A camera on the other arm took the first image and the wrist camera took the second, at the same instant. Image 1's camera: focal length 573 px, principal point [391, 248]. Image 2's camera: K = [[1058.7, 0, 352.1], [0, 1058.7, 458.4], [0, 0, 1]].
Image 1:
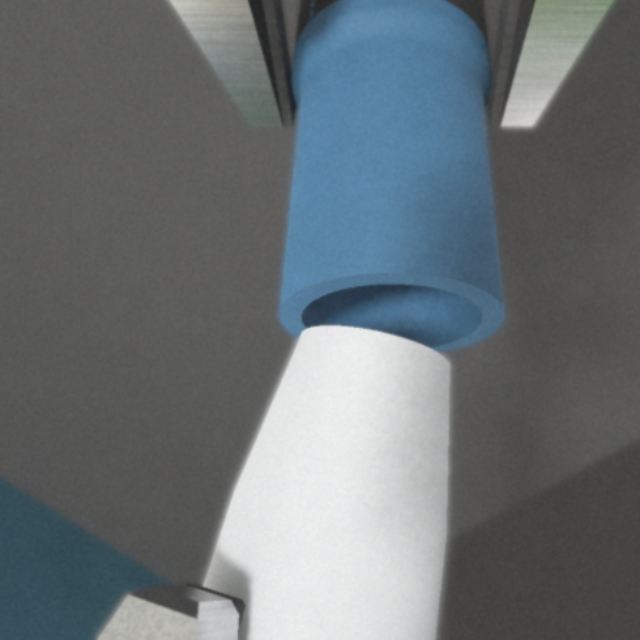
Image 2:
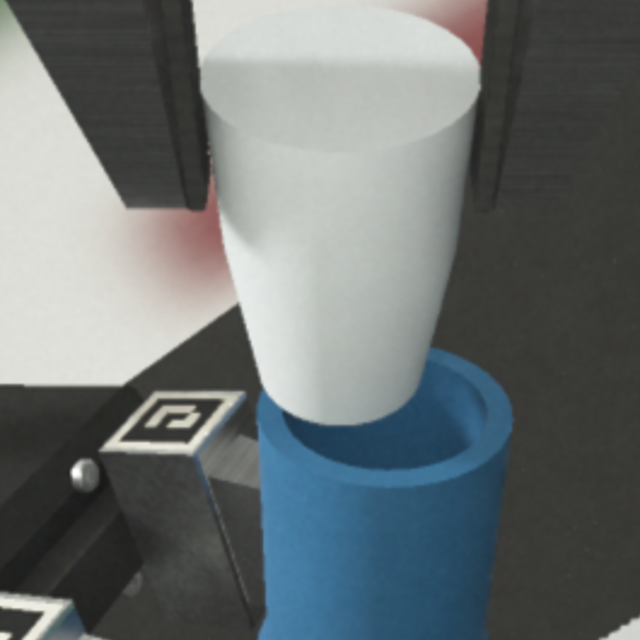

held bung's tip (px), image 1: [375, 352]
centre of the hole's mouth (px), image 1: [391, 321]
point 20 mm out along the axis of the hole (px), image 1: [391, 503]
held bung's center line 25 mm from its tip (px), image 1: [317, 616]
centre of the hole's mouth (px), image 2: [384, 407]
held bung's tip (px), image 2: [341, 365]
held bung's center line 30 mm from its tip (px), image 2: [340, 97]
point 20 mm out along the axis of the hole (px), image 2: [392, 231]
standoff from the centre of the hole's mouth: 5 mm
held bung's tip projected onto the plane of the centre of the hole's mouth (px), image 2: [340, 407]
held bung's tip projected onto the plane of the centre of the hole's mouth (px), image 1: [375, 308]

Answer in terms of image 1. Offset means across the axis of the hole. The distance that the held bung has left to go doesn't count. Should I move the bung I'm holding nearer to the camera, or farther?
I should move it farther.

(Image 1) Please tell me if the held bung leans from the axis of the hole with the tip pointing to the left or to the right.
right

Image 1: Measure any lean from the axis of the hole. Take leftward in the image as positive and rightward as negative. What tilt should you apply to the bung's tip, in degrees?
11°

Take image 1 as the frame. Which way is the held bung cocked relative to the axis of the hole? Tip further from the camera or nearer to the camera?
nearer

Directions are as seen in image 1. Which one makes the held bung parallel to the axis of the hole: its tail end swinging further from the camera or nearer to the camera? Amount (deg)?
nearer, 4°

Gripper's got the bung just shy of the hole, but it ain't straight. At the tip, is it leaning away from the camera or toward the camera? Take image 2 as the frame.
Away

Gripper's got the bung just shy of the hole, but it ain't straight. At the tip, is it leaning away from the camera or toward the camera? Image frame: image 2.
Away
